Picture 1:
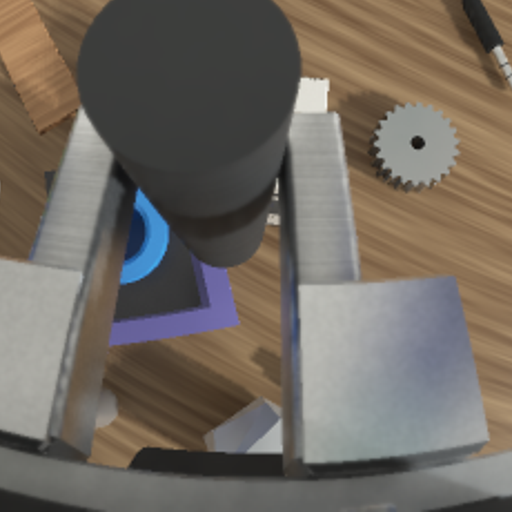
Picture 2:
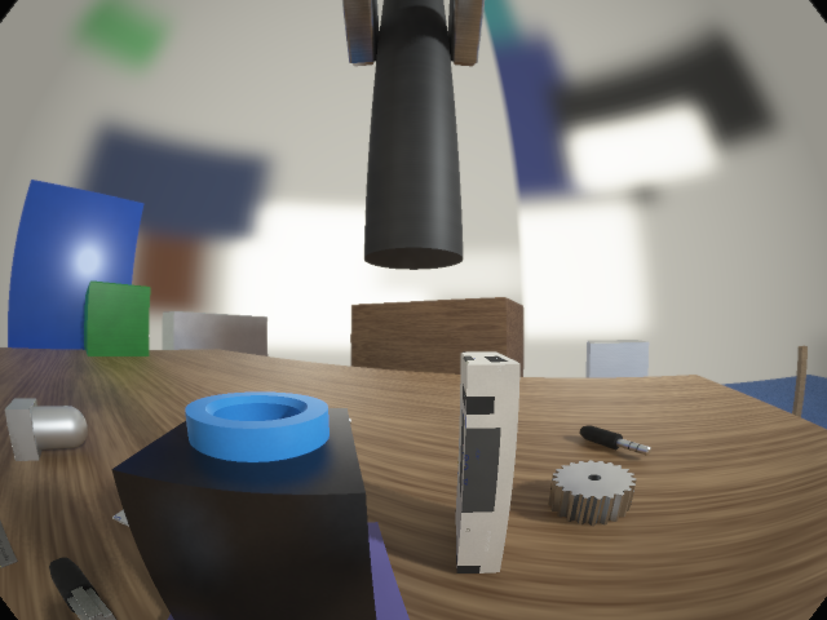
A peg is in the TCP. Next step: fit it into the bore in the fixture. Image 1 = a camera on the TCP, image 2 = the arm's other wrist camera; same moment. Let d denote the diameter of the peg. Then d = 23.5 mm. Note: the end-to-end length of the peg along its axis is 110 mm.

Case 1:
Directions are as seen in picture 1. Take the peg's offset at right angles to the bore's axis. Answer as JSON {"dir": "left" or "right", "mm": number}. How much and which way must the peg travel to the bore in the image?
{"dir": "left", "mm": 42}

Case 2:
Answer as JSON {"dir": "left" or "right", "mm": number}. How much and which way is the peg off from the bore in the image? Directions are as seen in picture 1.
{"dir": "right", "mm": 42}

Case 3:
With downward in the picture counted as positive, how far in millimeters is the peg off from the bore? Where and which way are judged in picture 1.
+4 mm
